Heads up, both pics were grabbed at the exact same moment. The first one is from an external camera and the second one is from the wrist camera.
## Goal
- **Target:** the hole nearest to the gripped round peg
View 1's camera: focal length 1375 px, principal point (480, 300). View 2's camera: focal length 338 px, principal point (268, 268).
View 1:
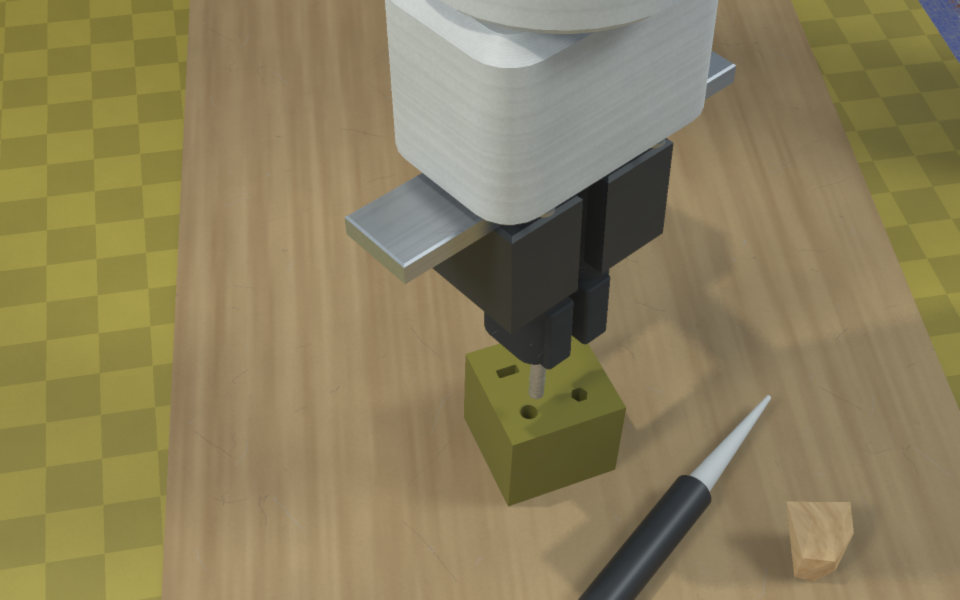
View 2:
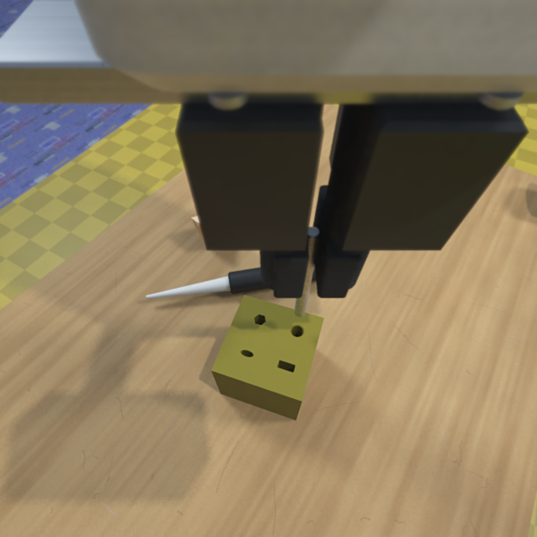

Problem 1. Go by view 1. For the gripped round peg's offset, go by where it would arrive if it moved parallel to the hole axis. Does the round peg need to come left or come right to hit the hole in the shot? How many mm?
Left, 1.5 mm
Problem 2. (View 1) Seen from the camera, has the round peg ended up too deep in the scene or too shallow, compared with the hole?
Too shallow
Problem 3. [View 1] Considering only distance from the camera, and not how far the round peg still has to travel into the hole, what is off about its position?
It is too close to the camera
